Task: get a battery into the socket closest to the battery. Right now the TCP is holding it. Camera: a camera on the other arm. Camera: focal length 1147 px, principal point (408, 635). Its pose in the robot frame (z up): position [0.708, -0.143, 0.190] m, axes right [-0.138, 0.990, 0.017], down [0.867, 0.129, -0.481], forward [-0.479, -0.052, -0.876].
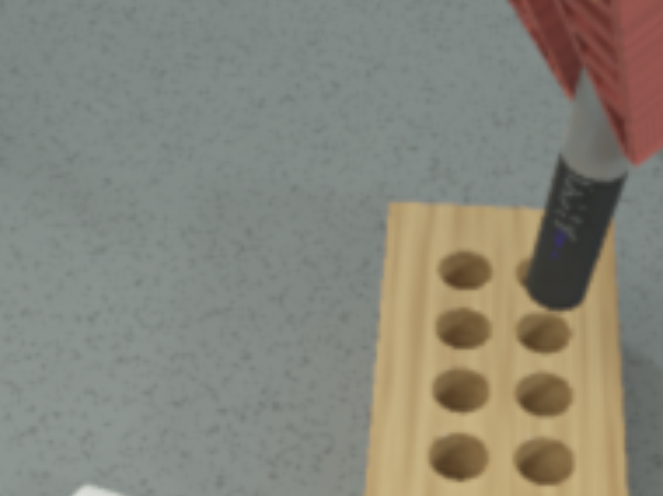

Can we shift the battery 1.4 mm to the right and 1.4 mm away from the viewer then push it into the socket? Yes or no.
No. Tilt the battery's top 5 degrees to the left, pivoting on its lower end. Then make that move, and guide it straight in.

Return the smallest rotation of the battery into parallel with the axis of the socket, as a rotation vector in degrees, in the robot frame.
[5, -2, 0]

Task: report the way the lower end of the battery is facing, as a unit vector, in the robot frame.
[-0.03, -0.09, -1.00]

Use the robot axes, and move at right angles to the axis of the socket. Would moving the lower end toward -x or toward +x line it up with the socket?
-x

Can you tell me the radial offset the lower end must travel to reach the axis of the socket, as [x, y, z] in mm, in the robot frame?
[-1.3, 1.5, 0.0]
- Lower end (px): (555, 289)
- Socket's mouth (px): (544, 393)
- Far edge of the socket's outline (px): (548, 371)
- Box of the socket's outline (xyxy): [515, 370, 573, 416]
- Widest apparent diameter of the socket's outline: 58 px
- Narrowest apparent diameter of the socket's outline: 45 px
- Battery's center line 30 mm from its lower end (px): (601, 139)
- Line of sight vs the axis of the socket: 41 degrees
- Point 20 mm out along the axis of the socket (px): (558, 315)
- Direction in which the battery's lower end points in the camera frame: [-0.10, 0.44, 0.89]

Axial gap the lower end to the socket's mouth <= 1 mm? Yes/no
No
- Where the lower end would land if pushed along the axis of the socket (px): (536, 397)
